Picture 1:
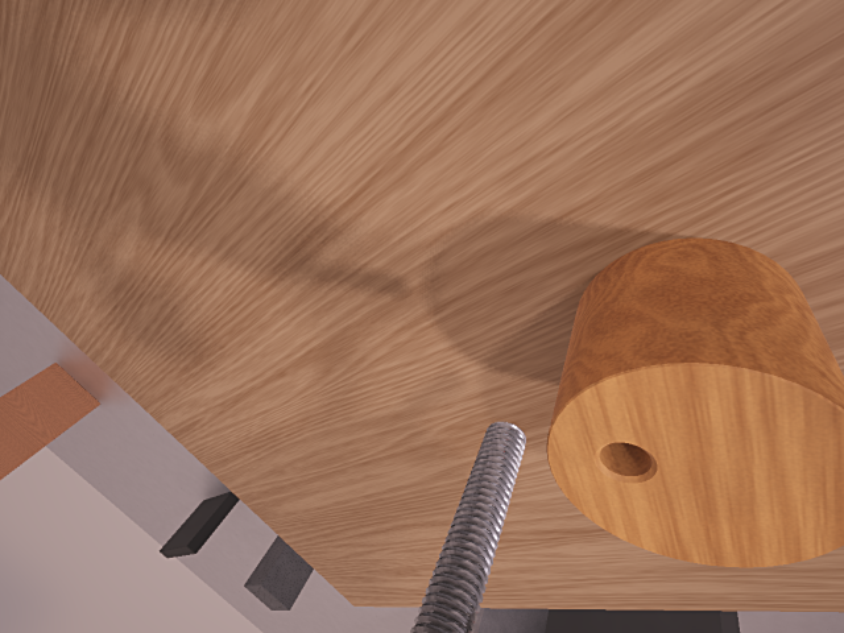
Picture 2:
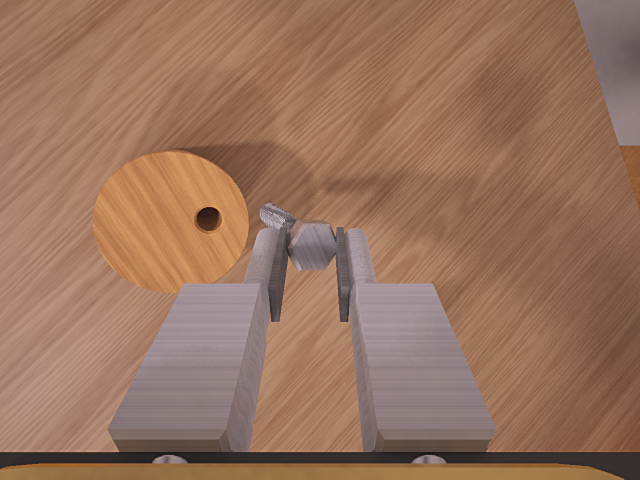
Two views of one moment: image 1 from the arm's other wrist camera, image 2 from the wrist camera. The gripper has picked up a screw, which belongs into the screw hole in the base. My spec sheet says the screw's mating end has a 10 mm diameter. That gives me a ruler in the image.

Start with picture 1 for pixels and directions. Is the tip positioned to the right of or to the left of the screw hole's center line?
left

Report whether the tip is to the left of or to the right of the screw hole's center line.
left

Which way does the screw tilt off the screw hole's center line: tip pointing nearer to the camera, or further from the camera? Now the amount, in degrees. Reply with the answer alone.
further, 1 degree
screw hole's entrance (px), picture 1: (624, 463)
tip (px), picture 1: (506, 435)
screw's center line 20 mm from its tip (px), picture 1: (484, 504)
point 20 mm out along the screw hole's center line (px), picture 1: (620, 544)
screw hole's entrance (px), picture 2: (209, 219)
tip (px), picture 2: (269, 213)
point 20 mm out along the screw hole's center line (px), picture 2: (214, 229)
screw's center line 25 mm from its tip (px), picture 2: (285, 225)
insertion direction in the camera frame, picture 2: [-0.37, -0.24, 0.89]
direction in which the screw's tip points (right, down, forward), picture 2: [-0.38, -0.26, 0.89]
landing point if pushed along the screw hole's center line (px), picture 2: (269, 212)
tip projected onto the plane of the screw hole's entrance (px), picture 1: (507, 431)

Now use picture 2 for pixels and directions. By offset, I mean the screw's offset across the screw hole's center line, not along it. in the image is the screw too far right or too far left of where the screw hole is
too far right
